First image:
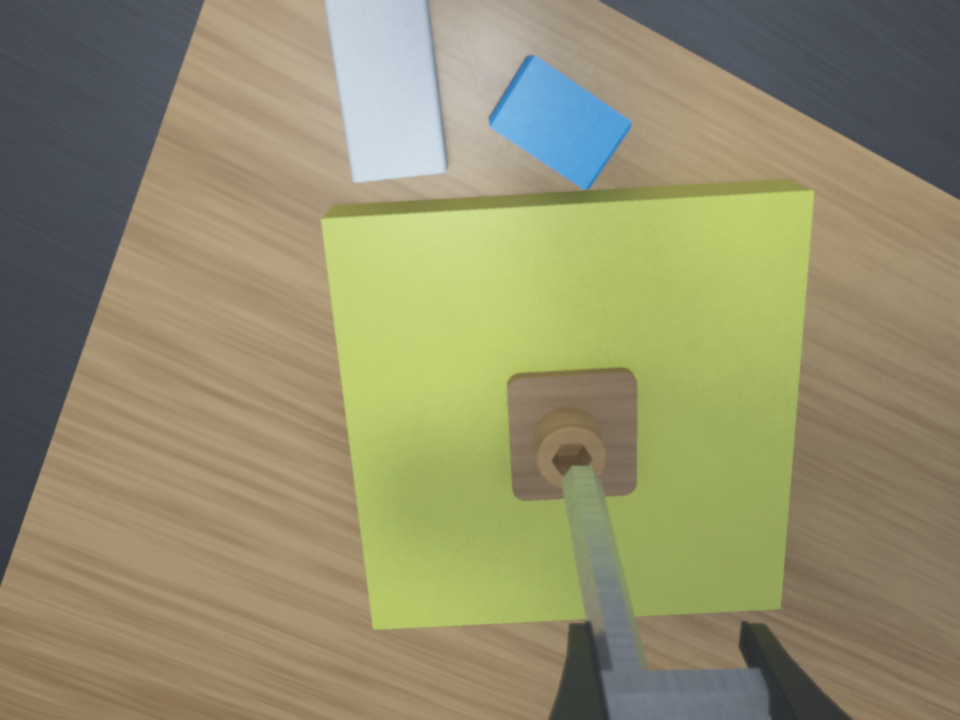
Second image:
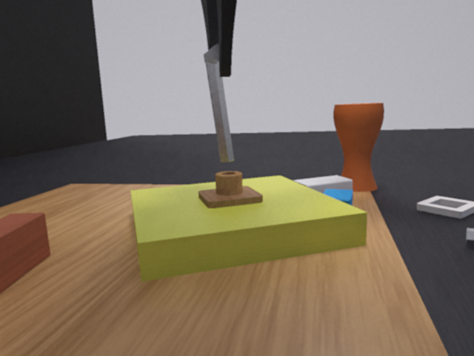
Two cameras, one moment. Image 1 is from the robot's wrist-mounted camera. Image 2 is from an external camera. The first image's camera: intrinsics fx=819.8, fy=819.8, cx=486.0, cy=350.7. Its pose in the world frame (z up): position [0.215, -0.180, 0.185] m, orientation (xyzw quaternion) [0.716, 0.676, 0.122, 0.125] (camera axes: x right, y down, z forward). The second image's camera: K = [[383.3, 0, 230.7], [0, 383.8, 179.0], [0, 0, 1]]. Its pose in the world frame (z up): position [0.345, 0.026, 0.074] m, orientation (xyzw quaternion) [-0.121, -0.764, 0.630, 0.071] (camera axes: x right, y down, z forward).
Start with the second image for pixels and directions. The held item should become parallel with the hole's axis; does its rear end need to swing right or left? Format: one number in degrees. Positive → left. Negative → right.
-6
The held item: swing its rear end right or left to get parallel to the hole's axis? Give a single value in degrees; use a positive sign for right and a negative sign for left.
6
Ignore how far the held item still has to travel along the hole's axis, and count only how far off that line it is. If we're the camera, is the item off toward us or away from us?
toward us
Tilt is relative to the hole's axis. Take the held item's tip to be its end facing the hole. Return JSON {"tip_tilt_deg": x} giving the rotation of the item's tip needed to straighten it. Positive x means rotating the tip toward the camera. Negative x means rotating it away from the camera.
{"tip_tilt_deg": 2}
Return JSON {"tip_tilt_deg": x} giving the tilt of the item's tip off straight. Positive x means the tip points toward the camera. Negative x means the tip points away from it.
{"tip_tilt_deg": -2}
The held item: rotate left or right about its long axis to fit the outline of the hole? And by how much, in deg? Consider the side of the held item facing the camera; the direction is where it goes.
right, 3°
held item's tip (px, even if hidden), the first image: (580, 479)
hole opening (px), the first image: (571, 459)
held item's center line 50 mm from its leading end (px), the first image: (625, 686)
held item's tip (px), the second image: (227, 161)
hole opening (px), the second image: (228, 173)
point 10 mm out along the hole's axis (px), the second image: (227, 154)
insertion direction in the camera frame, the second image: [0.04, 0.98, 0.20]
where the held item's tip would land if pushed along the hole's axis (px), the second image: (227, 173)
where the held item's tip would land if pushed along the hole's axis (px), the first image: (576, 462)
